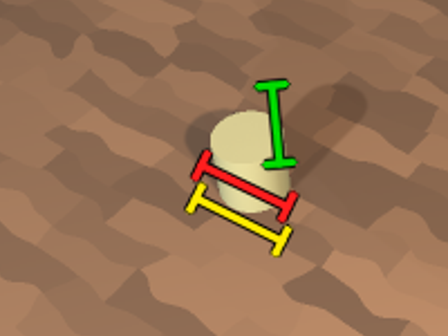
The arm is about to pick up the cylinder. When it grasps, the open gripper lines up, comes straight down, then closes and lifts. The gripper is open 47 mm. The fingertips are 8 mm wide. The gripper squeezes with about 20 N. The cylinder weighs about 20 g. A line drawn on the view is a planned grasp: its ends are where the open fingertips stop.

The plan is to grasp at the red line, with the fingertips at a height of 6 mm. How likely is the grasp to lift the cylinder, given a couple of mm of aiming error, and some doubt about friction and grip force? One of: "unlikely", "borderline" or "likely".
likely
